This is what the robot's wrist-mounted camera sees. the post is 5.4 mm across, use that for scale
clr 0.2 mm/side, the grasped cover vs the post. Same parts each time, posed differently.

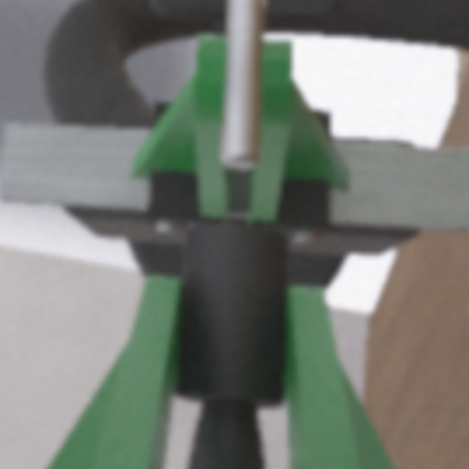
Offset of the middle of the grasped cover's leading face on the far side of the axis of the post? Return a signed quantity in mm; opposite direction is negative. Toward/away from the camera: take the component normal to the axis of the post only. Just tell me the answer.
0.0

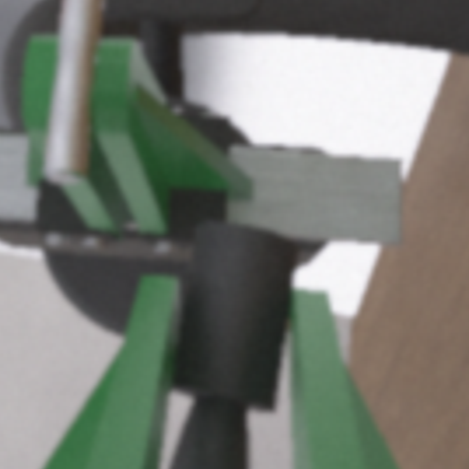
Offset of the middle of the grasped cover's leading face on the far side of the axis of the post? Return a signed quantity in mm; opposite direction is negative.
+14.3

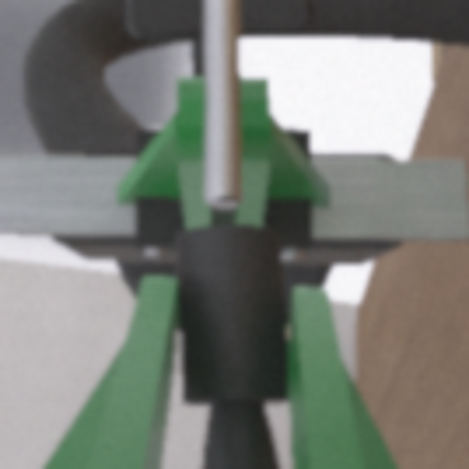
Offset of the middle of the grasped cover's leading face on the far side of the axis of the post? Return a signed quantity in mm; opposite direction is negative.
-7.1

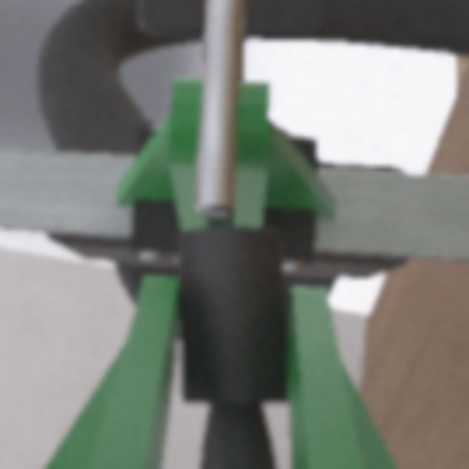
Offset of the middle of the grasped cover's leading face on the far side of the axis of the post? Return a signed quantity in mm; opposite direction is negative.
+1.0

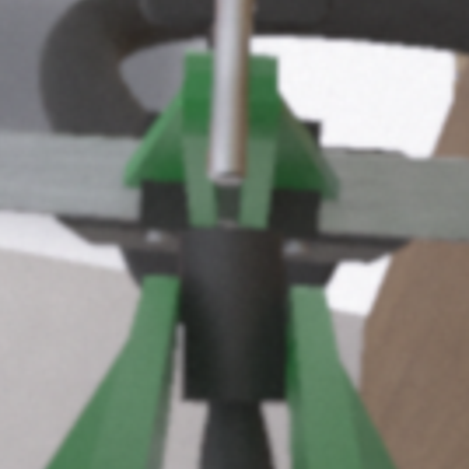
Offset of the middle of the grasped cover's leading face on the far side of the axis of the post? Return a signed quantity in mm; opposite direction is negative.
-1.1
